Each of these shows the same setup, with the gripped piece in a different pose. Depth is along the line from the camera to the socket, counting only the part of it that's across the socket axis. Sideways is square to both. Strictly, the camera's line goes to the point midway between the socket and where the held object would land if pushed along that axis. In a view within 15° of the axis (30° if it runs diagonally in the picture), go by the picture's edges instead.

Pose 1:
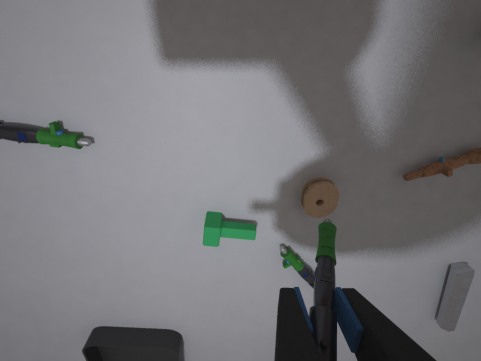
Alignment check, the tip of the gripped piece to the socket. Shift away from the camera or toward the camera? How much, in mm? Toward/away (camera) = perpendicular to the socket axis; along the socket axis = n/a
Away, 10.4 mm

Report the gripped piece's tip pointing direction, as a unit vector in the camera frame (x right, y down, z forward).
[0.35, -0.56, 0.75]

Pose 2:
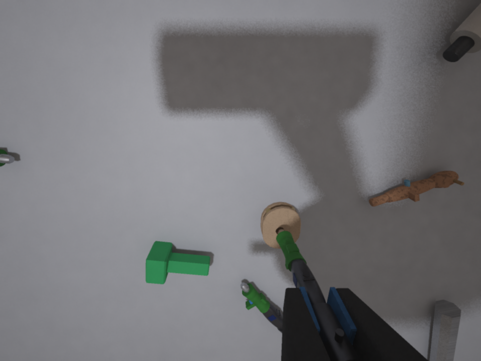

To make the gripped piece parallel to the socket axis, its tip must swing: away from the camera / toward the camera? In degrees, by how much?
Away, 3°

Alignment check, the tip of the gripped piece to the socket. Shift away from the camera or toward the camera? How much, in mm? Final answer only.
Away, 1.2 mm

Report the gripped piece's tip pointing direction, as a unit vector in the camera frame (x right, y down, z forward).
[-0.09, -0.38, 0.92]

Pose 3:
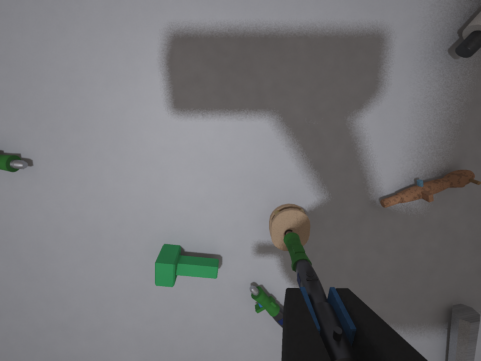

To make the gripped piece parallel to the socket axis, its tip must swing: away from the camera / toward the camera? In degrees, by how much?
0°

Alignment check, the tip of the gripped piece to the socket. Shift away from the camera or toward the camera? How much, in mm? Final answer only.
0.0 mm

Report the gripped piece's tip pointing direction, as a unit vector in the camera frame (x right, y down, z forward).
[-0.01, -0.35, 0.94]

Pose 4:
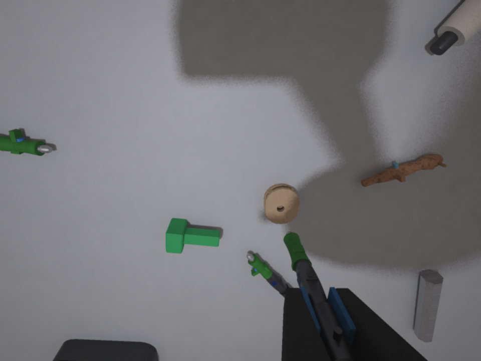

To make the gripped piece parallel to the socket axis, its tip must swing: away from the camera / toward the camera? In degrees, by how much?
Toward, 5°

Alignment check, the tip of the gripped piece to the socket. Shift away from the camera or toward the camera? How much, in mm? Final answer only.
Toward, 1.6 mm

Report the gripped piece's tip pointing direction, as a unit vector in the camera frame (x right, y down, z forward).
[-0.01, -0.35, 0.94]

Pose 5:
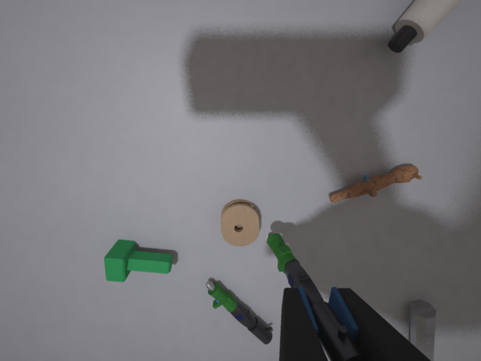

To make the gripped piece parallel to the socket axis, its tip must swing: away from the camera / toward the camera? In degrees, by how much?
Away, 2°

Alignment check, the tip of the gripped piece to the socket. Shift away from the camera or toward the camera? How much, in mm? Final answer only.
Toward, 6.0 mm

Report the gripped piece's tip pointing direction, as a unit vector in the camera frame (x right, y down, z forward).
[-0.21, -0.35, 0.92]

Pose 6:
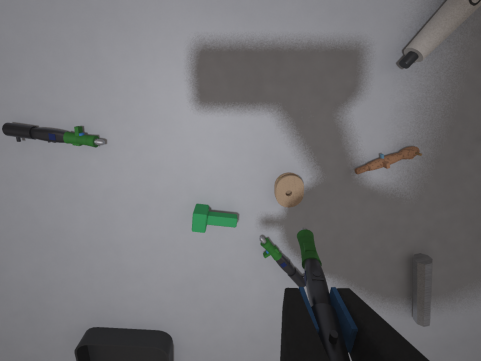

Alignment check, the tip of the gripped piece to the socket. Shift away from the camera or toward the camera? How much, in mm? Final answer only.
Away, 4.8 mm

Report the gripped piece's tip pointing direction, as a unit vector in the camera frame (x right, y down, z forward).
[0.14, -0.41, 0.90]

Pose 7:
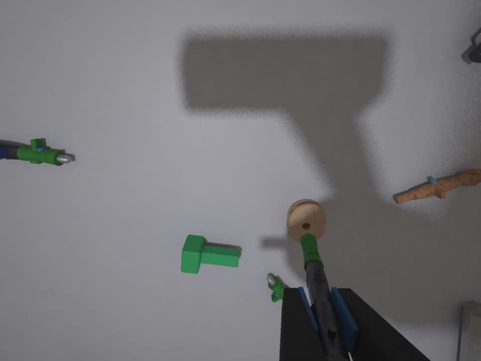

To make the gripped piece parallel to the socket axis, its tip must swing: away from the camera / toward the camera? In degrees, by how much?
Toward, 5°

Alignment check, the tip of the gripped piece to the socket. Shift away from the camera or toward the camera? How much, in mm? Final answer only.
Away, 1.9 mm

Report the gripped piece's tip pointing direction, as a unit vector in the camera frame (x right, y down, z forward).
[0.18, -0.34, 0.92]

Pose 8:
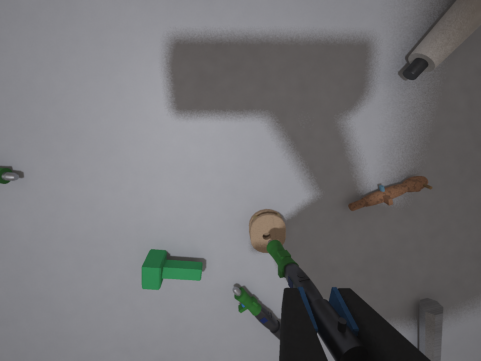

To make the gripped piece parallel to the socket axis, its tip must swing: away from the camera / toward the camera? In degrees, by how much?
Toward, 2°

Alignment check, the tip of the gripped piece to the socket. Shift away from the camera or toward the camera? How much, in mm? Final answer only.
Away, 3.3 mm

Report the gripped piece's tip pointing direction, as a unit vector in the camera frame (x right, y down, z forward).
[-0.21, -0.23, 0.95]
